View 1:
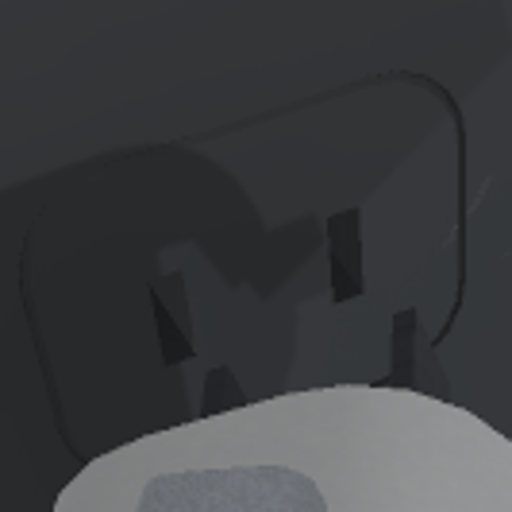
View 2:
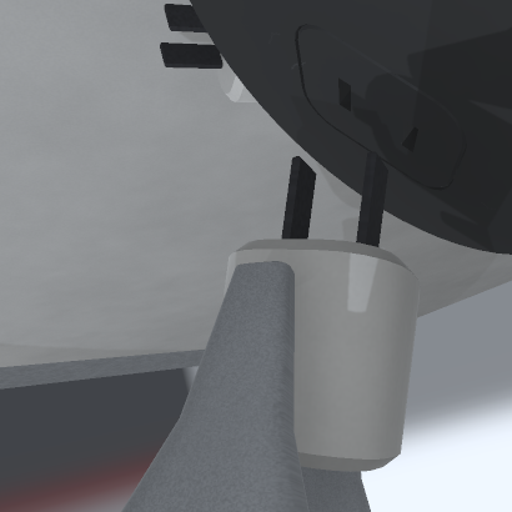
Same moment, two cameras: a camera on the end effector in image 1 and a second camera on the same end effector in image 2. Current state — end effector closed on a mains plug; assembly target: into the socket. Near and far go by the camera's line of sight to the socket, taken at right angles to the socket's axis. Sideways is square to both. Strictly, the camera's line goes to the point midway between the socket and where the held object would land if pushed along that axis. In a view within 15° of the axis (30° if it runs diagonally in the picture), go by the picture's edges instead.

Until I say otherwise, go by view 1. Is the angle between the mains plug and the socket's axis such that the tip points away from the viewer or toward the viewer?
away

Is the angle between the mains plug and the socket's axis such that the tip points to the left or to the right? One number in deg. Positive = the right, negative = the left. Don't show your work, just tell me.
25

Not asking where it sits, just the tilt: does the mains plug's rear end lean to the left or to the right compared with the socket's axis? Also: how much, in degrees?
left, 25 degrees

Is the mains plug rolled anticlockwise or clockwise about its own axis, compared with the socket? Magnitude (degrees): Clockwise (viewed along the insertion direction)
anticlockwise, 19 degrees

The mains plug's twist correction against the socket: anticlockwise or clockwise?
The twist correction is clockwise.
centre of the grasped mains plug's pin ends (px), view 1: [328, 373]
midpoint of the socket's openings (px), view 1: [260, 287]
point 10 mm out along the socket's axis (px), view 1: [327, 379]
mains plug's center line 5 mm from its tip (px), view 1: [325, 427]
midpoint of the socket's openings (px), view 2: [376, 116]
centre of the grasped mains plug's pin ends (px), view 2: [340, 161]
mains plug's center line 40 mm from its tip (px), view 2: [308, 410]
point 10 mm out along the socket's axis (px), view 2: [340, 165]
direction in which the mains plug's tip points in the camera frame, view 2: [0.13, -0.99, 0.05]
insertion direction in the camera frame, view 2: [0.58, -0.81, 0.05]
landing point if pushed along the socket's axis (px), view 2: [375, 115]
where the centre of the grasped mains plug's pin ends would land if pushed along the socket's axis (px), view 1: [265, 286]

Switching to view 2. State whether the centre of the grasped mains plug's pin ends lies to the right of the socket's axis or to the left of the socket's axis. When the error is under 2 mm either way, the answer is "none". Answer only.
none
